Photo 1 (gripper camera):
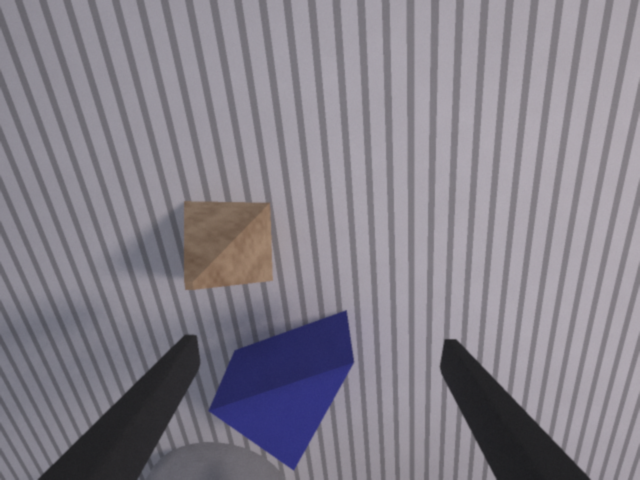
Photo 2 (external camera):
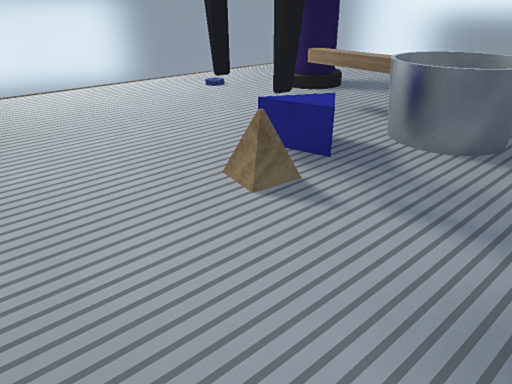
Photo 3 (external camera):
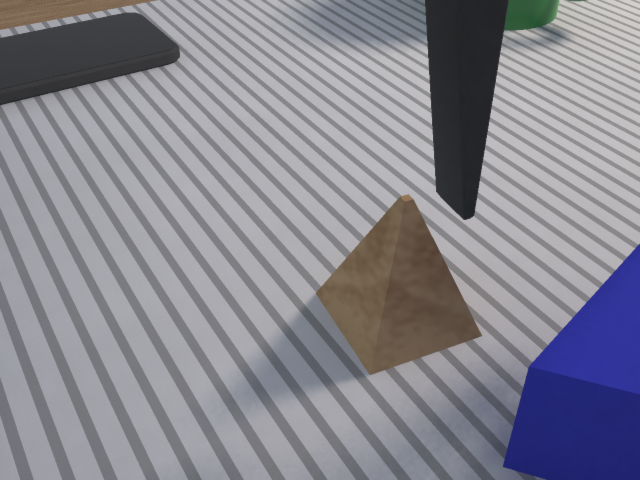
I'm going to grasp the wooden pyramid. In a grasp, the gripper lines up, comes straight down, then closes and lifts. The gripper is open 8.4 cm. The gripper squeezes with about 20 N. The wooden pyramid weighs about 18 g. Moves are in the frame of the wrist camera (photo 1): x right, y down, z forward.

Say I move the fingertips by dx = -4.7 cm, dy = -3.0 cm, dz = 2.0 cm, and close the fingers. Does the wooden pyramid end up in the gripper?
Yes

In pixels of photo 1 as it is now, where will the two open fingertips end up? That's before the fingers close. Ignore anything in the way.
[105, 259] and [306, 263]

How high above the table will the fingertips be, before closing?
2.8 cm

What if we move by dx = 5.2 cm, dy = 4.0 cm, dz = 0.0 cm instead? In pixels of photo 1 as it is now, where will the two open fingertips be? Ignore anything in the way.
[347, 463] and [591, 468]

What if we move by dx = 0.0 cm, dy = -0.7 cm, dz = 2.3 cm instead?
[221, 312] and [418, 315]

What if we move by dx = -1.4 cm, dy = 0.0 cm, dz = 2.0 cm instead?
[185, 330] and [386, 334]

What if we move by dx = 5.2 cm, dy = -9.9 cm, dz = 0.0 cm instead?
[350, 63] and [593, 66]

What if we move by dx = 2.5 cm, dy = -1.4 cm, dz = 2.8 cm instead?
[281, 294] and [472, 297]

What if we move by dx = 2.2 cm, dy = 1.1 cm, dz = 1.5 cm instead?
[269, 362] and [481, 366]

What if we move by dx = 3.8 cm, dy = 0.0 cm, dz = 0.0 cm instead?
[307, 349] and [551, 353]
